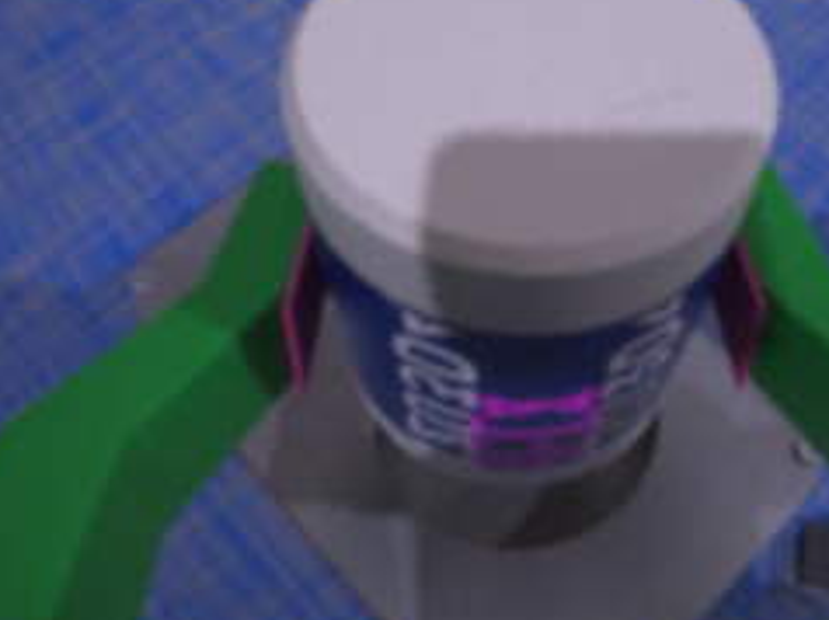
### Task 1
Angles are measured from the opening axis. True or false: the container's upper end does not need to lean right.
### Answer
true

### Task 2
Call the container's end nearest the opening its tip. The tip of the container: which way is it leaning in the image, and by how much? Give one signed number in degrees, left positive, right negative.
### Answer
2°

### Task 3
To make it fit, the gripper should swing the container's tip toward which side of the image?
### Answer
Right

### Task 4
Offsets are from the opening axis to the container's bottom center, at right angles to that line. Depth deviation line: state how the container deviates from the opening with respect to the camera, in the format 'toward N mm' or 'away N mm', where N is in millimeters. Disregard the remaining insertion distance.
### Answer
away 2 mm
